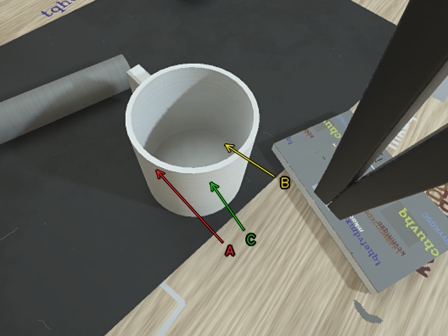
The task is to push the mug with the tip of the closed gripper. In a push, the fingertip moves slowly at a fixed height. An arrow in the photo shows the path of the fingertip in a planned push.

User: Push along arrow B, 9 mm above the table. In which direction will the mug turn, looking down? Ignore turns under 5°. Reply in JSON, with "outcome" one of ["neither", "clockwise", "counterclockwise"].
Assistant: {"outcome": "counterclockwise"}
